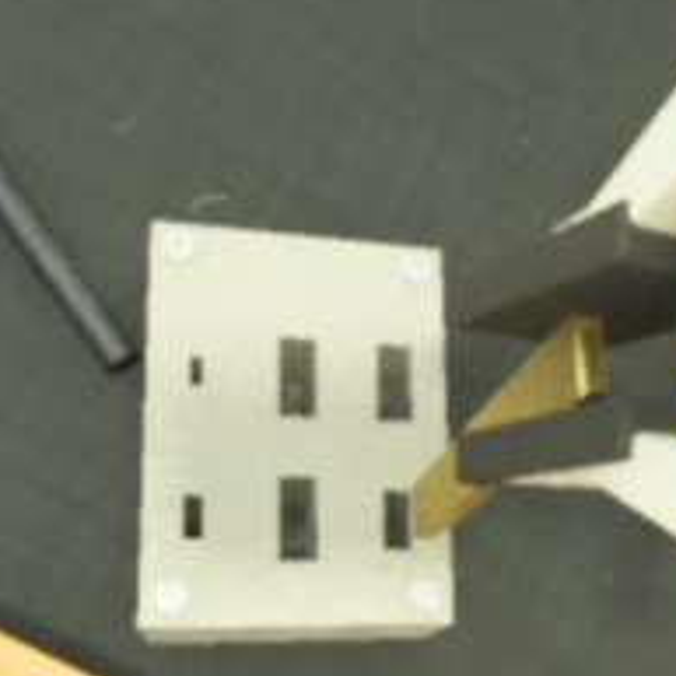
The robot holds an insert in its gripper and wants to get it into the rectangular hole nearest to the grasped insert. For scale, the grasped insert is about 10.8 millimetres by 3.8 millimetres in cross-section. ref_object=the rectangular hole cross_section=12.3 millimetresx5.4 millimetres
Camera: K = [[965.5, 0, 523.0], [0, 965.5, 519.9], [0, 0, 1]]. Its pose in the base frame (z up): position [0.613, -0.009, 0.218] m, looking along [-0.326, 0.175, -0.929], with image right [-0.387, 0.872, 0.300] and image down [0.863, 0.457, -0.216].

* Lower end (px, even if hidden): [421, 514]
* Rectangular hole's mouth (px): [397, 520]
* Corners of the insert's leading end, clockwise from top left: [413, 490], [426, 490], [429, 537], [416, 537]
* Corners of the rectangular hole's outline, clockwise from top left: [383, 490], [409, 490], [411, 549], [385, 549]
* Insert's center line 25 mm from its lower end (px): [455, 482]
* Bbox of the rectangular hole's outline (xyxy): [383, 490, 411, 549]
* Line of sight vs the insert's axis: 19°
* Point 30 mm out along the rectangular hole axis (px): [428, 482]
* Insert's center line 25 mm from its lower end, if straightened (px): [450, 482]

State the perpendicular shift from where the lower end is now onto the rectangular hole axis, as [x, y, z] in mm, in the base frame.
[2.0, -3.4, 0.0]

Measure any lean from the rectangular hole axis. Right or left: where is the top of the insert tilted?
right

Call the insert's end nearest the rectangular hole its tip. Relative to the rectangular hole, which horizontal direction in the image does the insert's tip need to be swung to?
Right

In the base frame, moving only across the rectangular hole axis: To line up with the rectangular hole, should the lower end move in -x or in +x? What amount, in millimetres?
2.0 mm +x

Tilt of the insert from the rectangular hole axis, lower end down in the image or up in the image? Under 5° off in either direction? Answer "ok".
ok

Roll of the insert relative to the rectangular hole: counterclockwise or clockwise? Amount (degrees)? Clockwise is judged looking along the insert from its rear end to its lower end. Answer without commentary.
2° counterclockwise

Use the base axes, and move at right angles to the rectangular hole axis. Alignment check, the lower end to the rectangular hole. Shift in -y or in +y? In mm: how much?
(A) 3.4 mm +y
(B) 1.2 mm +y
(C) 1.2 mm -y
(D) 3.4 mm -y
D

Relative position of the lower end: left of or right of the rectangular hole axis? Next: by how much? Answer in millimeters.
3.9 mm right

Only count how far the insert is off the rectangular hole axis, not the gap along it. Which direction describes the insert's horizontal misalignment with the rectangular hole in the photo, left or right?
Right
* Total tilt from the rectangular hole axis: 2°
